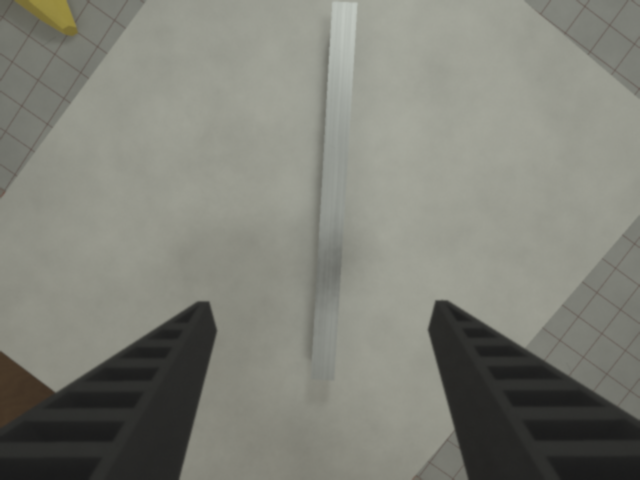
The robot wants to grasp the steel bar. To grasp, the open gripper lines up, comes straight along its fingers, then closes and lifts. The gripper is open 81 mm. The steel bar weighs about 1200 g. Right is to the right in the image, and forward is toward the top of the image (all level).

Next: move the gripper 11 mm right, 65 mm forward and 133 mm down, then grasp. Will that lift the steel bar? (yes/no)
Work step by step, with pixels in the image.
Open fingertips: (284, 183) and (388, 182)
Their height above the table: 16 mm
Way in: clear.
The fingers overlap it by 22 mm from their tips.
Width at the pads: 19 mm
Once gripped, the pads press on it head-on.
Weight: about 1200 g
Center of mass: (332, 198)
The pads can hold that.
Answer: yes

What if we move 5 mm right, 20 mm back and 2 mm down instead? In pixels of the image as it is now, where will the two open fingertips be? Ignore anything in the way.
(229, 366) and (442, 366)

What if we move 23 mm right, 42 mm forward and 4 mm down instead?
(276, 205) and (491, 203)

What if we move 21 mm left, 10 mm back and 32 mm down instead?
(193, 317) and (364, 316)
